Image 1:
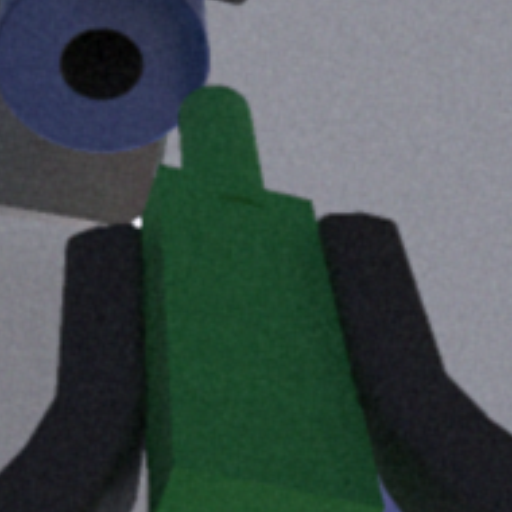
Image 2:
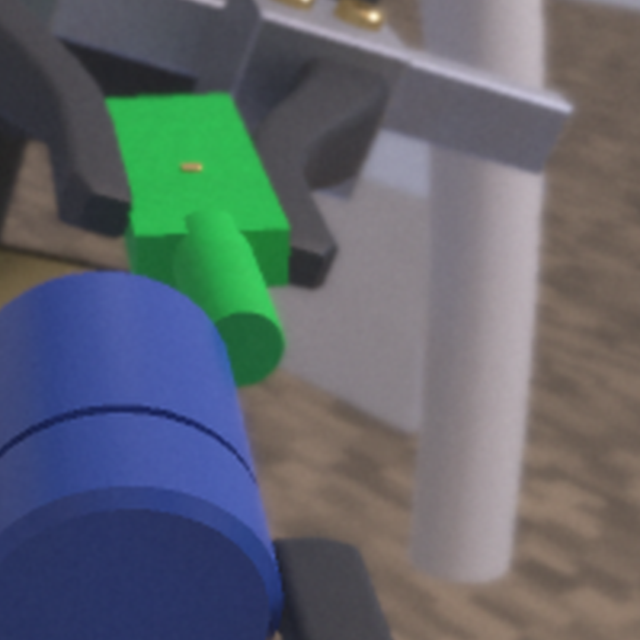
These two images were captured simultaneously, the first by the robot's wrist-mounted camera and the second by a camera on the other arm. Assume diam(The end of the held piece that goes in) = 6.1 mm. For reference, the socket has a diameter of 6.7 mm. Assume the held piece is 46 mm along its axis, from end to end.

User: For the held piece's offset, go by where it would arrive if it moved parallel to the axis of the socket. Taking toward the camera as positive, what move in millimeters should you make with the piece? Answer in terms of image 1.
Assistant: 4.2 mm

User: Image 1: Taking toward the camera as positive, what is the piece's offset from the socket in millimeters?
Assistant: -4.2 mm

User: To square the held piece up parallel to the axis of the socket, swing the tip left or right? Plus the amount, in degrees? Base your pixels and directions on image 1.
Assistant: 0°

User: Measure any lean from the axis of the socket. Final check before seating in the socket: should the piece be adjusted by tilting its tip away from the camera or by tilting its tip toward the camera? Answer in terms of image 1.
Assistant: It should be adjusted by tilting its tip 5° toward the camera.

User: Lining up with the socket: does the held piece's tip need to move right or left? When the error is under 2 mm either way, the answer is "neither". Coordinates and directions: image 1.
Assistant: Left
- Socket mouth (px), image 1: (101, 64)
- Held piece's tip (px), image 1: (214, 116)
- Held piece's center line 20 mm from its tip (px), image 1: (231, 250)
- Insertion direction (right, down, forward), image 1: [-0.04, -0.55, 0.83]
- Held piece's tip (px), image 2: (242, 350)
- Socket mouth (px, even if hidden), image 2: (97, 385)
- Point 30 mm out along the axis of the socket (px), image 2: (75, 185)
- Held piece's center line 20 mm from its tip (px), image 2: (202, 233)
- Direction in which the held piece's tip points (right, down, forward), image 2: [0.06, 0.53, -0.85]
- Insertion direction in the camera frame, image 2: [0.04, 0.60, -0.80]
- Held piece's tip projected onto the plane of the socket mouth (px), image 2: (245, 365)
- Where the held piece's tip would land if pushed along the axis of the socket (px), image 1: (213, 103)

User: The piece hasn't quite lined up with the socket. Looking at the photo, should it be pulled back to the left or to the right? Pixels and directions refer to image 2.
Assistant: It should be pulled back to the left.

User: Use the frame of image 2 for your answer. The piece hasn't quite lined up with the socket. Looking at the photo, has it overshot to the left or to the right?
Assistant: It has overshot to the right.
